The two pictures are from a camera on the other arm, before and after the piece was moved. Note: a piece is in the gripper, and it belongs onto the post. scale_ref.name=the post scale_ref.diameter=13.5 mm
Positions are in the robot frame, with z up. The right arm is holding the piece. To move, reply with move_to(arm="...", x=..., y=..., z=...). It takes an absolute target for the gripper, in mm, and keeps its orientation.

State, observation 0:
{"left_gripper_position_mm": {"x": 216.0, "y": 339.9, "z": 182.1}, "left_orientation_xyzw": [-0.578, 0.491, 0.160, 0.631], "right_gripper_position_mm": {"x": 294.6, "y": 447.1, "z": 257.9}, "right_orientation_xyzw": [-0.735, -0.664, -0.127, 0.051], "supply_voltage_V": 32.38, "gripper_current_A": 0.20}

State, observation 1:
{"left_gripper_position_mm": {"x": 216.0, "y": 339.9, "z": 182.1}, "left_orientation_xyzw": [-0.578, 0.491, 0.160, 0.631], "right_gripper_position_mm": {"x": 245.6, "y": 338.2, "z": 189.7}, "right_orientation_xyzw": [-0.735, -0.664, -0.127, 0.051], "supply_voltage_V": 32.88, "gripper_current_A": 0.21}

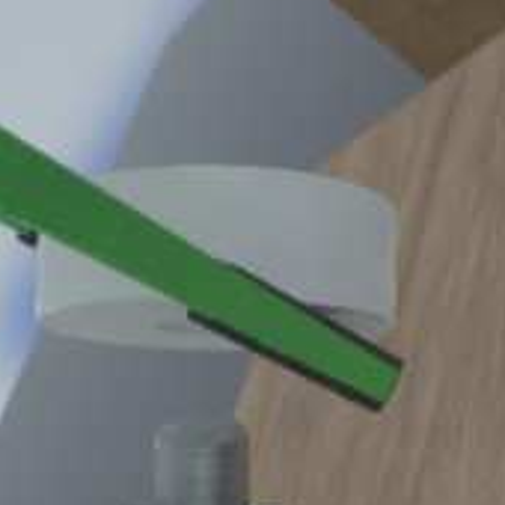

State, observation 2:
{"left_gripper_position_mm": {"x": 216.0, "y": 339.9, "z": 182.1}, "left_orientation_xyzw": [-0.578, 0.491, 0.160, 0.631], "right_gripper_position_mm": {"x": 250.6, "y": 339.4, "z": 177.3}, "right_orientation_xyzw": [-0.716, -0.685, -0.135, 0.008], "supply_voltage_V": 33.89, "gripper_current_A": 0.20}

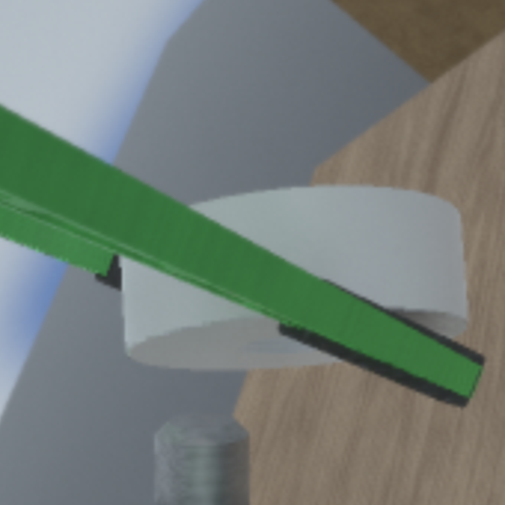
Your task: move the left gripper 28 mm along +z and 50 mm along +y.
move_to(arm="left", x=216.0, y=389.9, z=210.1)
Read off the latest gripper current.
0.20 A
